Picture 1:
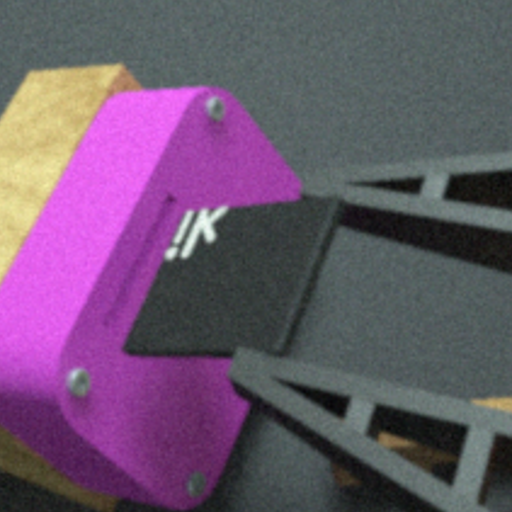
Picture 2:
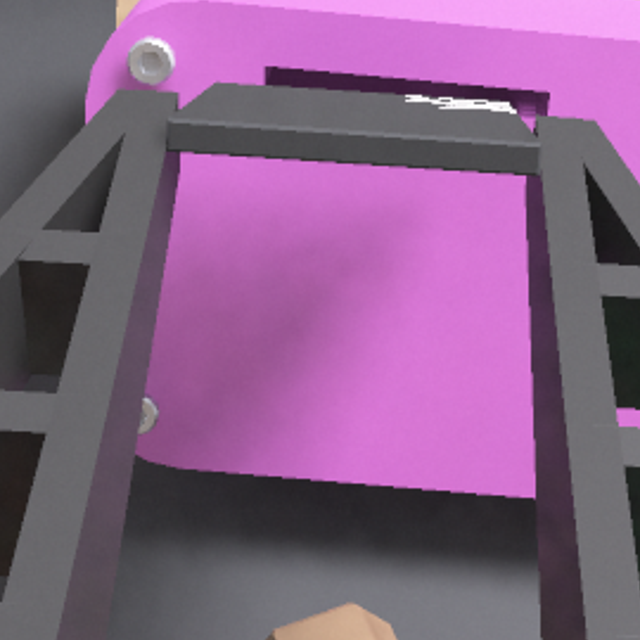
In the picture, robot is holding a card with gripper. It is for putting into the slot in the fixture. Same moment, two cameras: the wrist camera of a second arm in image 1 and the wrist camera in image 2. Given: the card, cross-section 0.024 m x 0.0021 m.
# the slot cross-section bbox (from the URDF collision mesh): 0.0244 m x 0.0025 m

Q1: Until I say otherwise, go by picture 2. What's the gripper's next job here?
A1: Swing the card's back end 9° toward the bottom of the picture, pivoting on its leading end. Move the card 3.7 mm right. Then guide it straight in.
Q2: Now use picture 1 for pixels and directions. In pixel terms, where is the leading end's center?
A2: [157, 282]
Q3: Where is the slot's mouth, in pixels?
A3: [141, 260]
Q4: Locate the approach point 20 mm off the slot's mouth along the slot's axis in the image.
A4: [243, 266]
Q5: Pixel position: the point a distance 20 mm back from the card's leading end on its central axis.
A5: [250, 277]
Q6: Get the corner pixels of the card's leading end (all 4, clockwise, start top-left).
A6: [183, 212], [192, 219], [129, 357], [119, 349]
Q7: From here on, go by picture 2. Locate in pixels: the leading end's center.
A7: [361, 104]
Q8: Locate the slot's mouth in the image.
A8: [406, 93]
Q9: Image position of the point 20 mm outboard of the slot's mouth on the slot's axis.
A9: [406, 157]
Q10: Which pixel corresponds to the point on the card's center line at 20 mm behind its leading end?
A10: [357, 129]
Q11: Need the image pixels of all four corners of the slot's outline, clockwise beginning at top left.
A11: [264, 65], [550, 92], [546, 120], [263, 94]
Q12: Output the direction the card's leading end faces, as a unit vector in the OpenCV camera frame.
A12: [-0.01, -0.20, 0.98]
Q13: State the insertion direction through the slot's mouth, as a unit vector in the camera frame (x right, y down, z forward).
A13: [0.00, -0.36, 0.93]
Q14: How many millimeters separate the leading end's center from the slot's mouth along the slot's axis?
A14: 5.4 mm
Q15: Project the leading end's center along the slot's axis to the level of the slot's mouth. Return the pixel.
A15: [363, 89]
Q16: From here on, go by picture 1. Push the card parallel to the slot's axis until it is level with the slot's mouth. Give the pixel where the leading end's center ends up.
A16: [131, 280]
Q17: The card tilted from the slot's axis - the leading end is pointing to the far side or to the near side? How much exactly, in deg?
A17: 8° to the far side
